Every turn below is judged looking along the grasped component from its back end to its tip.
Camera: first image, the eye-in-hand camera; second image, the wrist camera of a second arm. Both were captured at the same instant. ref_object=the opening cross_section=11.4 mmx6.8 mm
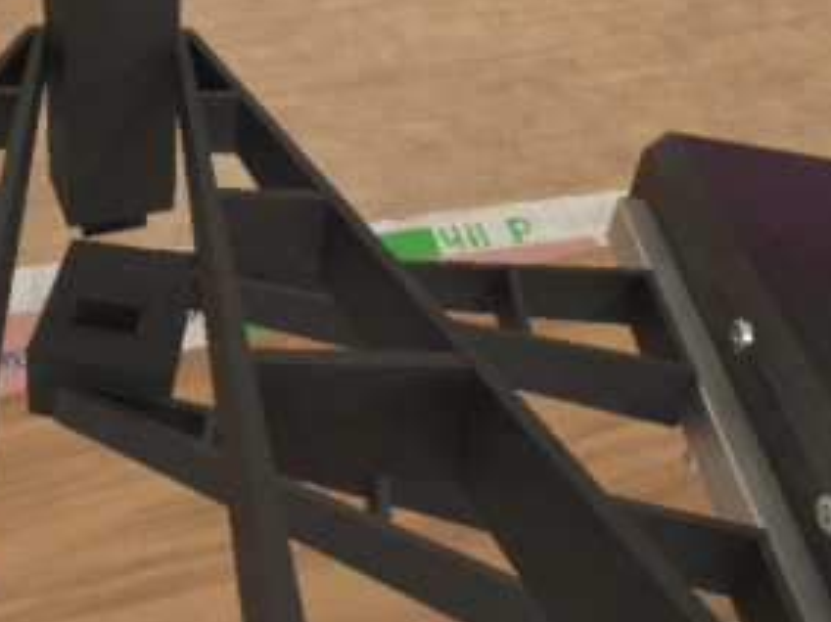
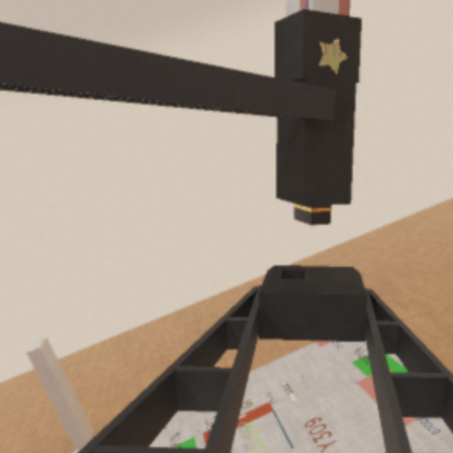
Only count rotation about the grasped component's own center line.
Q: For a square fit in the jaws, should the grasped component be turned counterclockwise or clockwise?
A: clockwise
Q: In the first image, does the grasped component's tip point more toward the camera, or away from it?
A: away
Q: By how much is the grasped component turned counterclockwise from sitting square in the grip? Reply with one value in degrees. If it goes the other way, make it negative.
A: 16
